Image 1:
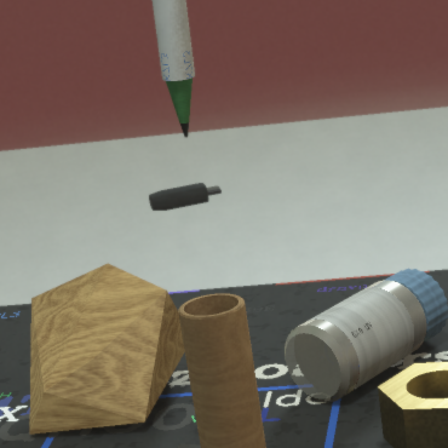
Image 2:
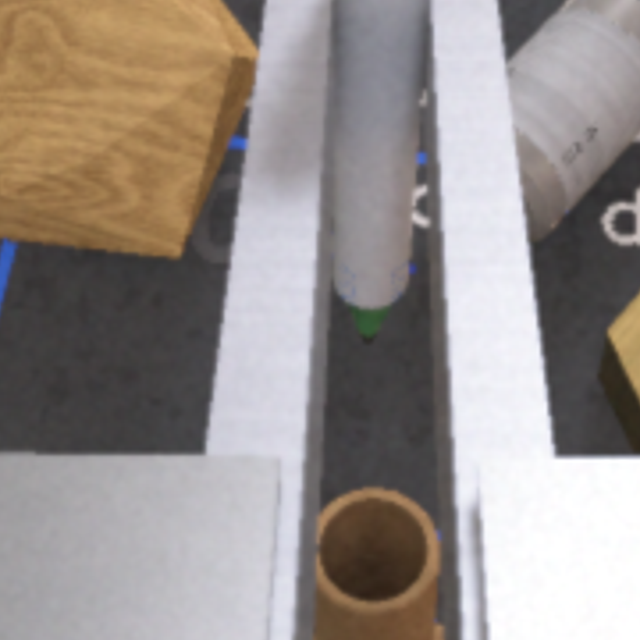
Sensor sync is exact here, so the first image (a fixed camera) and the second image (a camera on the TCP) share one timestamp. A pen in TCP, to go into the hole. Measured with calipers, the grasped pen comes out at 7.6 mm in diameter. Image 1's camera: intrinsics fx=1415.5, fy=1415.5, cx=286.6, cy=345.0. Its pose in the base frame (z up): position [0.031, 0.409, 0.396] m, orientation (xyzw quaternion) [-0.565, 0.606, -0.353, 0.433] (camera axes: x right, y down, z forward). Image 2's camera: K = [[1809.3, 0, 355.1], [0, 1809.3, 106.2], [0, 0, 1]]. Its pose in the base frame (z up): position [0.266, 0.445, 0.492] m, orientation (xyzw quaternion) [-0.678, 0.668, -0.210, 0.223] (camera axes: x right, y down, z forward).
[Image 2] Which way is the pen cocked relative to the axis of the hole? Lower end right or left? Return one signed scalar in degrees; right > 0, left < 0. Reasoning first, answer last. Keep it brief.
Lower end at (367, 342)
50 mm back along its center line: (380, 61)
If it were straight, that would be at (362, 60)
The difference has a component of 17.6 px right
At about 11.78 px/mm, that's 17.6 / 11.78 = 1.5 mm
Its back end leans asin(1.5 / 50) = 2° that way, so its lower end points left
Answer: -2
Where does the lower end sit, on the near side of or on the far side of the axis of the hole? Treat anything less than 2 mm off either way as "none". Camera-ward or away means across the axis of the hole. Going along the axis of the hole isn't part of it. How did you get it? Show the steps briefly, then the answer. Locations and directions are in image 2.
Image 2: lower end at (367, 342), hole at (373, 549)
Image 1: lower end at (186, 137), hole at (211, 305)
Let g be the gap along the axis, d the offset away from image 2's camera, and s the offset to the right in image 2
s ≈ -0.3 mm
In image 2 it looks 21.6 mm out along the axis: 0.37 g + 0.93 d = 21.6
In image 1 it looks 40.1 mm out along the axis: 0.94 g + 0.34 d - 0.03 s = 40.1
Solving: g = 40.0 mm, d = 7.3 mm
Answer: Far side
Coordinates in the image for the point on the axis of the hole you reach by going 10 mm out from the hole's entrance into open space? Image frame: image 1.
(205, 266)
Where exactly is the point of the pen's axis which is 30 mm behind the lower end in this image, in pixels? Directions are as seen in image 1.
(170, 8)
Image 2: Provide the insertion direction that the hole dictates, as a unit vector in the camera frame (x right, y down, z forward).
[0.01, 0.58, 0.81]
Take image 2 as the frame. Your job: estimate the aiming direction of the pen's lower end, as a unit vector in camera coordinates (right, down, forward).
[-0.02, 0.58, 0.81]
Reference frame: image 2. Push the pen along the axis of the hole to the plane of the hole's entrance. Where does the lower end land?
(370, 495)
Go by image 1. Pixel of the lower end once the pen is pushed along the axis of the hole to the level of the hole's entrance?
(211, 295)
